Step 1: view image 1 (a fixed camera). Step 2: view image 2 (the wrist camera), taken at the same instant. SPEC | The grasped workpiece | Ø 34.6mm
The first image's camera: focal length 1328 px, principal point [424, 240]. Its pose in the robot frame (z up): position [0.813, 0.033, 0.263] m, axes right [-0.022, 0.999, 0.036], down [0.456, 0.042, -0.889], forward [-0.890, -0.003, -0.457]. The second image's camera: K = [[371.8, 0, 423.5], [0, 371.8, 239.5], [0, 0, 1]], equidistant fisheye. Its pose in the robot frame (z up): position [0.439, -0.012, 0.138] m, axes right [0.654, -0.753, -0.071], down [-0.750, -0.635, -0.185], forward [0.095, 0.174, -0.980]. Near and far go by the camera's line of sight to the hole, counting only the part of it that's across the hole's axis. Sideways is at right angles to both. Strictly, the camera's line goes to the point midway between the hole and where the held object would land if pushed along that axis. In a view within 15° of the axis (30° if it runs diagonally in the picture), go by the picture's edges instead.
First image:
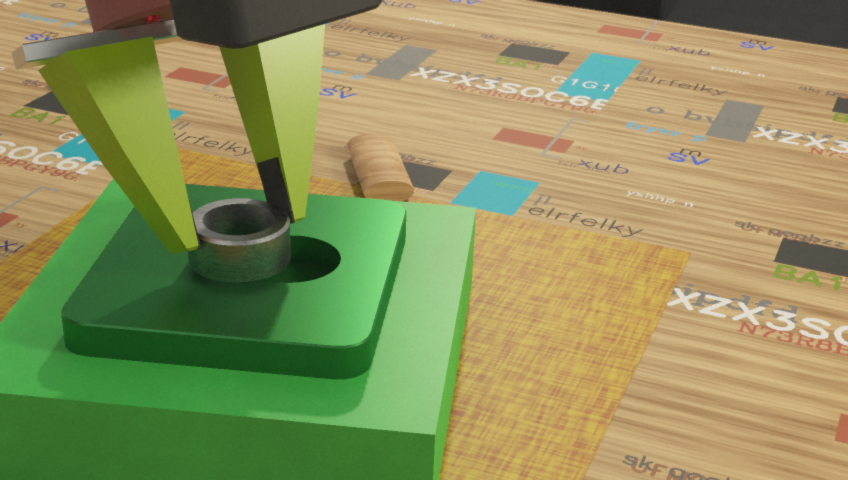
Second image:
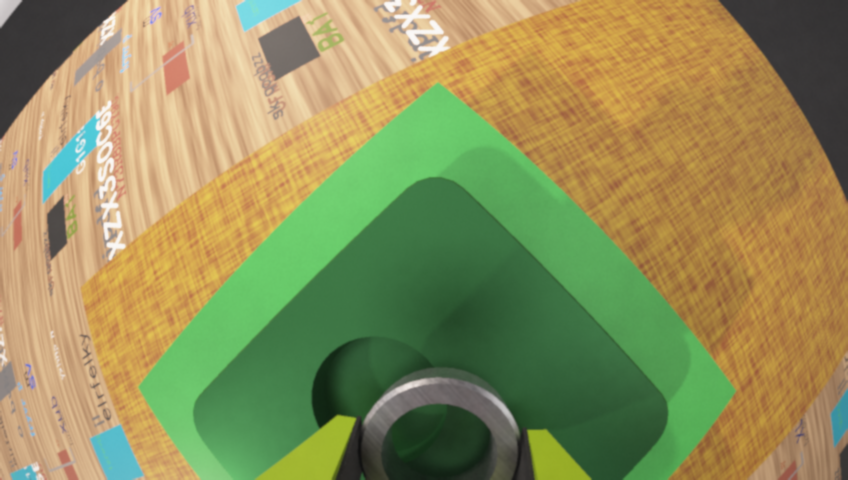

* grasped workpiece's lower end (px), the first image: [239, 257]
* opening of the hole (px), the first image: [290, 258]
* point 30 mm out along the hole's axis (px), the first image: [289, 179]
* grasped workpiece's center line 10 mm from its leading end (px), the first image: [238, 231]
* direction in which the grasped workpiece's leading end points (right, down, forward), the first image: [-0.04, 0.89, 0.46]
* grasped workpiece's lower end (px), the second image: [440, 434]
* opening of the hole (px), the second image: [376, 404]
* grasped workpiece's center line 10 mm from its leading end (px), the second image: [439, 449]
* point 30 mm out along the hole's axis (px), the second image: [343, 444]
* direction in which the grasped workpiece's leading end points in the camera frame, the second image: [0.07, 0.19, 0.98]
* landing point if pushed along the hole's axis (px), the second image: [441, 432]
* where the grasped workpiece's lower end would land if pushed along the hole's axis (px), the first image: [239, 263]
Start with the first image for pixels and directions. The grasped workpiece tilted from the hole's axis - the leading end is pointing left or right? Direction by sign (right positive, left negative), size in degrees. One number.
0
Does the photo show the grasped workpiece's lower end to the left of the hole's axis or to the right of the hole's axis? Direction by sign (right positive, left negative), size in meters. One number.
-0.0173
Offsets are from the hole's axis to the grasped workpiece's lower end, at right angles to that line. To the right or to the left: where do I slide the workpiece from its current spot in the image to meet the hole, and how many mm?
To the right, 17.3 mm
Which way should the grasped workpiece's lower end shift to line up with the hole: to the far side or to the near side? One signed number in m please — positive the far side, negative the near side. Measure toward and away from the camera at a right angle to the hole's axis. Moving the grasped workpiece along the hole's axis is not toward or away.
0.0030
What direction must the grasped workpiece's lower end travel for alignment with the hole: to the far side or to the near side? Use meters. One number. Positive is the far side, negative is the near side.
0.0030
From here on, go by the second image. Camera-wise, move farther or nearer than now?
Nearer
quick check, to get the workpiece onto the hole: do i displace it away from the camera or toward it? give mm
toward the camera, 1.0 mm
